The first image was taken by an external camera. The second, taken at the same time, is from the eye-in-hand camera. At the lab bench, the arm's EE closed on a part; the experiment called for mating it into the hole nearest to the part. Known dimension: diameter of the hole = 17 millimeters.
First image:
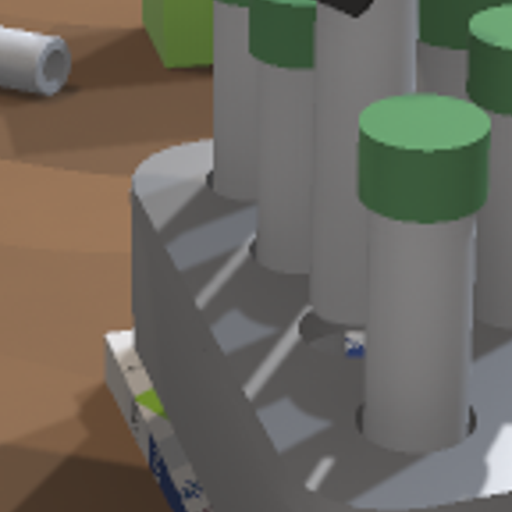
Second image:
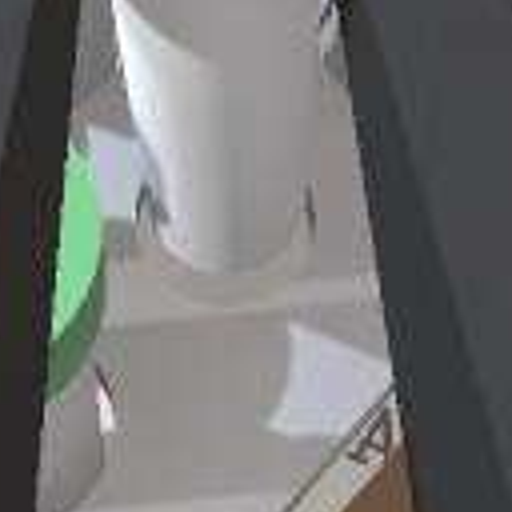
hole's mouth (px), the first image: (355, 327)
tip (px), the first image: (358, 309)
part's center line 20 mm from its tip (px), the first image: (362, 183)
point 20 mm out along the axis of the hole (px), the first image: (357, 206)
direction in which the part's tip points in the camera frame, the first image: [-0.03, 0.97, 0.26]
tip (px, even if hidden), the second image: (226, 197)
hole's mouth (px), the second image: (225, 215)
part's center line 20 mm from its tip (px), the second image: (221, 108)
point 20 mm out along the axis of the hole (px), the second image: (234, 125)
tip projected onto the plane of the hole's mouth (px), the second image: (225, 210)
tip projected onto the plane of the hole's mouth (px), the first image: (358, 328)
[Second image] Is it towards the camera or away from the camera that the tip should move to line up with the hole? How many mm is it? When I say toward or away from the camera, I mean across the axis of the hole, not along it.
0 mm
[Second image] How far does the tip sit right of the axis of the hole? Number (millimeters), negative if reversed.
0
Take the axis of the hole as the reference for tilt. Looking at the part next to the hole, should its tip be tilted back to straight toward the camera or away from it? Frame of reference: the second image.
Its tip should be tilted back toward the camera.
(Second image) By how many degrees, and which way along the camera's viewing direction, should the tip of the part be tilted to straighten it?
2° toward the camera
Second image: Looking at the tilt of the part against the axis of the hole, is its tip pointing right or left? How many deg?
3° right
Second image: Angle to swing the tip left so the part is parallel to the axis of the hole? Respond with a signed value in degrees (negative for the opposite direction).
3
